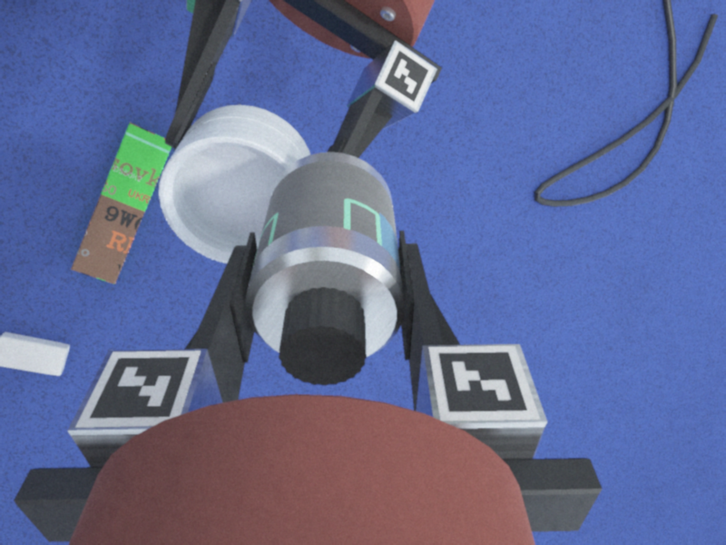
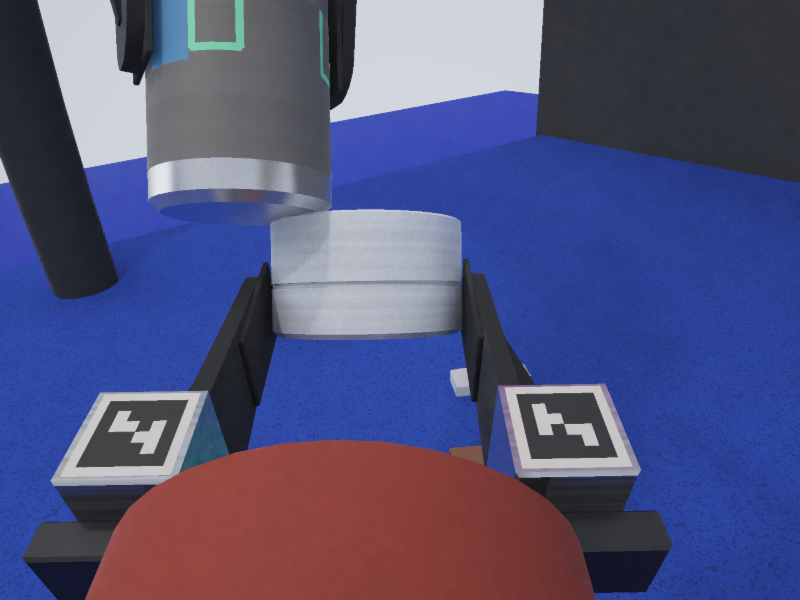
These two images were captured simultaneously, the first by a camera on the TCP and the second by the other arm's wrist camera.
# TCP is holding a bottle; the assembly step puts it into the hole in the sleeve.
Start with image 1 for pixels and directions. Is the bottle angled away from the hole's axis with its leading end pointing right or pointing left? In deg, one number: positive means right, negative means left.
0
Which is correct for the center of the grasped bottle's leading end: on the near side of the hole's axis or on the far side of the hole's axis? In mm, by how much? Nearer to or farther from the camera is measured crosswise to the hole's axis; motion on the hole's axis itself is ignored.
9 mm to the near side
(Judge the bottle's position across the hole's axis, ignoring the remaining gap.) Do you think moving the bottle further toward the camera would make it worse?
Yes
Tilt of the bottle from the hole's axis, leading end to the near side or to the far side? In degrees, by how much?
0°
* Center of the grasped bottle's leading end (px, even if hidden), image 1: [332, 205]
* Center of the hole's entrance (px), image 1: [234, 207]
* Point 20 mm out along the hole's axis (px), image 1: [221, 245]
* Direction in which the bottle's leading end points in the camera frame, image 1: [-0.02, -0.62, 0.78]
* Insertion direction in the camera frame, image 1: [-0.02, -0.62, 0.78]
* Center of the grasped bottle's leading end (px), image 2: [244, 215]
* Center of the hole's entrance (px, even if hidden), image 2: [366, 224]
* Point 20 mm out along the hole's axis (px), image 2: [365, 140]
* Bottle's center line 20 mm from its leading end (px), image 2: [242, 119]
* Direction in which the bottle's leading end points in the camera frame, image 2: [0.02, 1.00, 0.01]
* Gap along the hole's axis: 0 mm
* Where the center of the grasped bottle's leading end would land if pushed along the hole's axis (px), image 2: [244, 216]
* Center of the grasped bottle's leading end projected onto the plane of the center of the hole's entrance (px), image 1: [332, 205]
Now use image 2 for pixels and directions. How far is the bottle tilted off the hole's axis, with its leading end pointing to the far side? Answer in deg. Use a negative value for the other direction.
0
